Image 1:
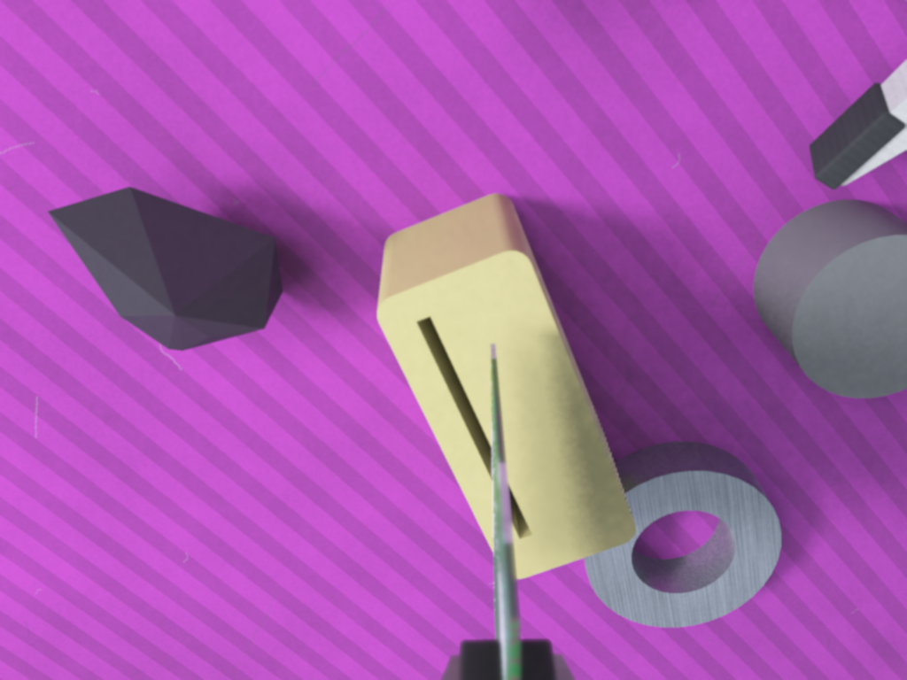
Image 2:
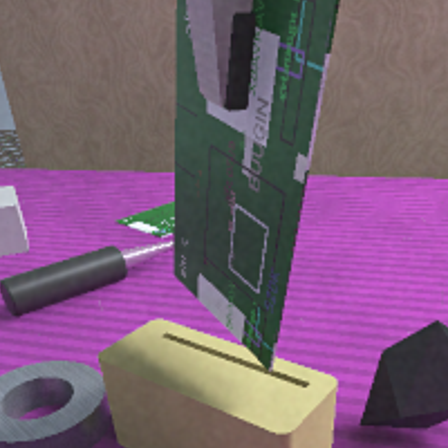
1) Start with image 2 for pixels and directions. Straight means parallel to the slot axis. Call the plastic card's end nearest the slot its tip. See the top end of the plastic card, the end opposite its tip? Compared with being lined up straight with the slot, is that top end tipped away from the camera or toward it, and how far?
Toward the camera, 7.3 degrees.
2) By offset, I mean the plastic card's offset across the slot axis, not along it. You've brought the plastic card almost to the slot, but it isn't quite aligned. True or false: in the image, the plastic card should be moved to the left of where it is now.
False
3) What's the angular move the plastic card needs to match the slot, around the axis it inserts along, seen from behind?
21.0 degrees counterclockwise
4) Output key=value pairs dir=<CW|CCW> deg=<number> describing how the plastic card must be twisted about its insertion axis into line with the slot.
dir=CCW deg=21.0
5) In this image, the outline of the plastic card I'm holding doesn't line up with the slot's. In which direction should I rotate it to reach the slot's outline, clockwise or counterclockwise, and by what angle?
Counterclockwise, 21.0°.
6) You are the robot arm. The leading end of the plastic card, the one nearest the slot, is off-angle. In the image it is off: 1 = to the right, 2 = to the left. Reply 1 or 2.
2
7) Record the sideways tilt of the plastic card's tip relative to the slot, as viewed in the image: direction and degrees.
Left, 7.3°
